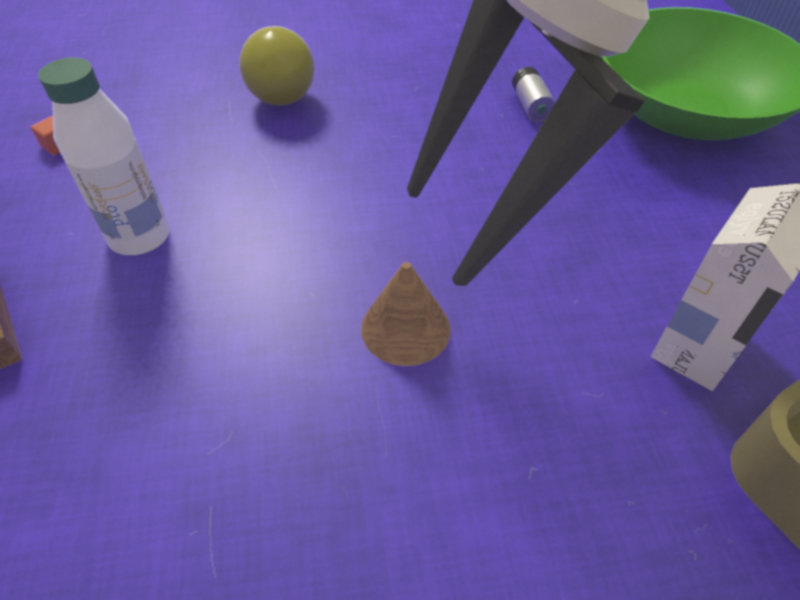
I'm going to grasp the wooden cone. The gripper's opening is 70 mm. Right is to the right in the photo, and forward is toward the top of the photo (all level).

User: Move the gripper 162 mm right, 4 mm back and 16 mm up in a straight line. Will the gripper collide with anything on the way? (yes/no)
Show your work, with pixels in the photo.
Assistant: Path of the gripper's tip: [433, 235] to [727, 221]
Height above the table: 78 mm to 94 mm
After 124 mm, a finger hits the carton at [726, 243].
Answer: yes
